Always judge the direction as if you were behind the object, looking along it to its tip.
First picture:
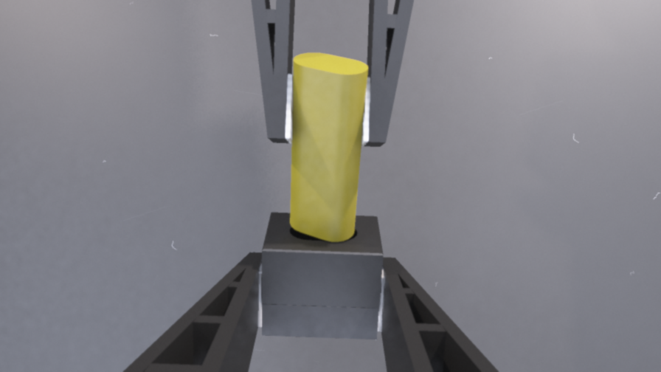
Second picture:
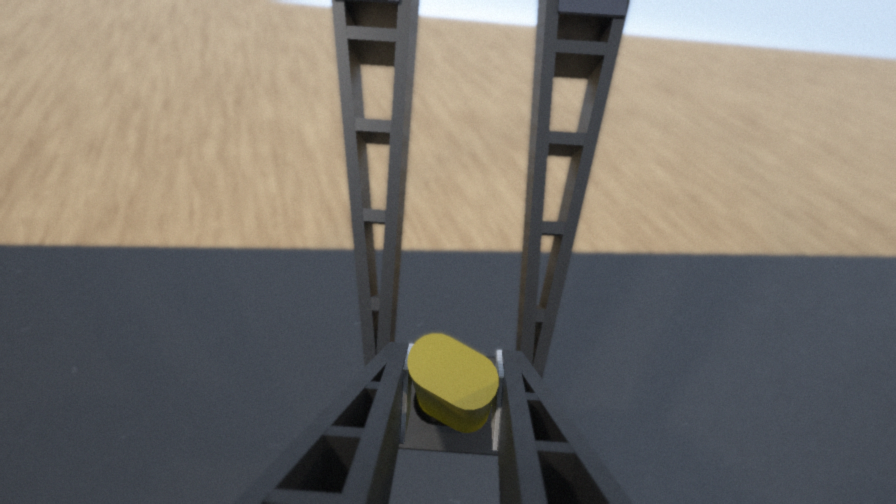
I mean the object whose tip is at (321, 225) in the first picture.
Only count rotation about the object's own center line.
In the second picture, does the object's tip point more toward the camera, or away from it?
Away
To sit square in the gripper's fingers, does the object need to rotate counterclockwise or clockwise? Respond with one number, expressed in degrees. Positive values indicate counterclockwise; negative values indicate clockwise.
26
